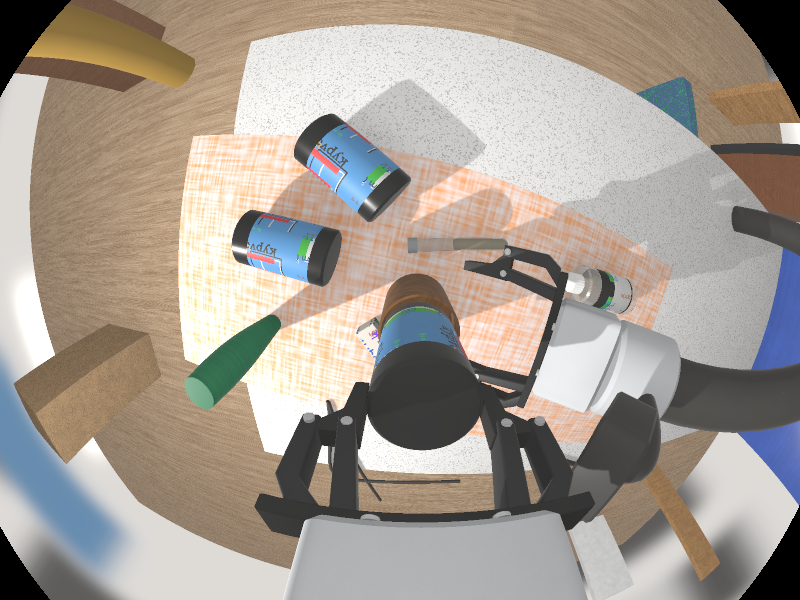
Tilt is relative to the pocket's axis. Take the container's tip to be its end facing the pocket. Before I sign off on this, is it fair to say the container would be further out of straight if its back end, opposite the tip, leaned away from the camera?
No

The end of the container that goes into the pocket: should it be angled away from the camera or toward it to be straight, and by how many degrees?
Toward the camera, 3°

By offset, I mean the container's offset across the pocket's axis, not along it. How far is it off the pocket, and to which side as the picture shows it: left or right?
1.2 mm to the left
